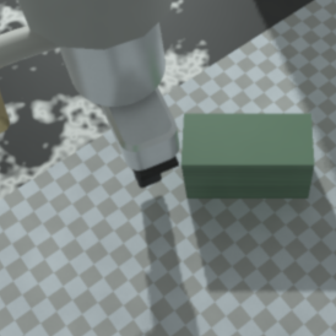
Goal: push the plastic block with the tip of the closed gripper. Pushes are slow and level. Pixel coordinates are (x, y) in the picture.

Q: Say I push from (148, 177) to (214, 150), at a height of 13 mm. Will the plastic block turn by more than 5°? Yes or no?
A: Yes
